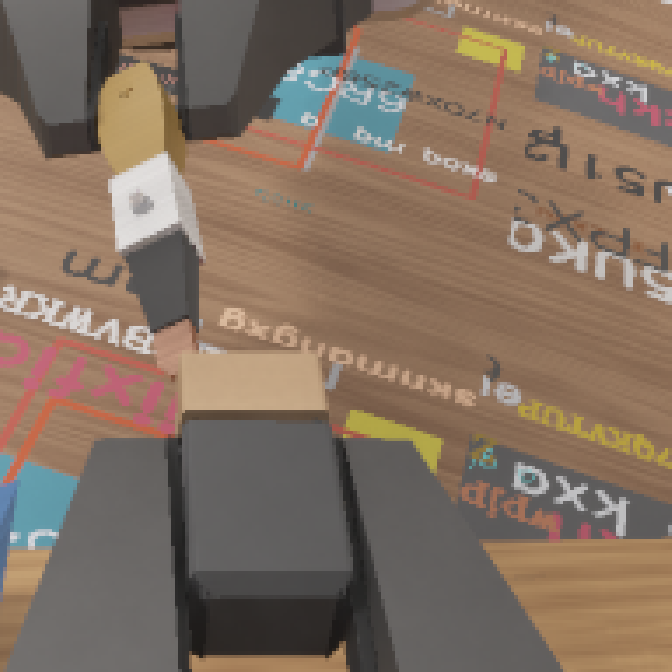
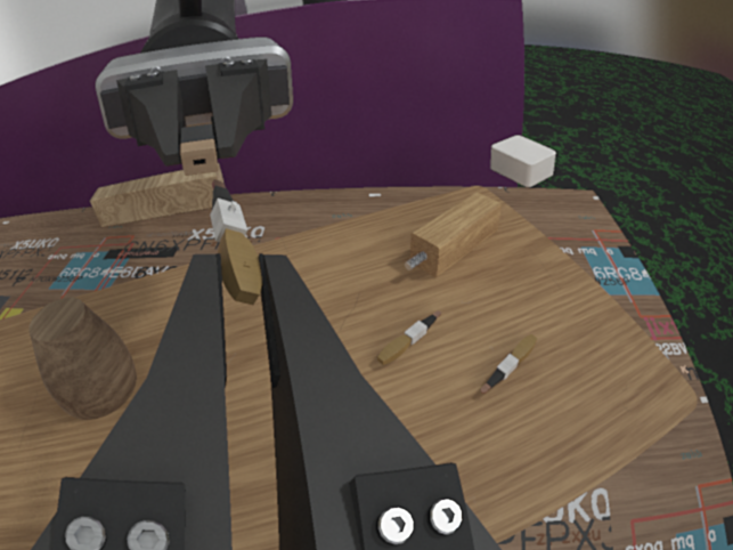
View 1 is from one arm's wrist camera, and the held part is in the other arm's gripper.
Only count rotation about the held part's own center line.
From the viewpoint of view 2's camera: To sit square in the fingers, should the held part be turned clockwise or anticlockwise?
anticlockwise
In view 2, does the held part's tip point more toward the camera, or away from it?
away
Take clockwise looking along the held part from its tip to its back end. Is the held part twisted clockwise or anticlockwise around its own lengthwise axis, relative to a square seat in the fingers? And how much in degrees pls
20° anticlockwise
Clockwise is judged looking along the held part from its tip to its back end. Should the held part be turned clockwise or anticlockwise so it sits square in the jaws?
clockwise
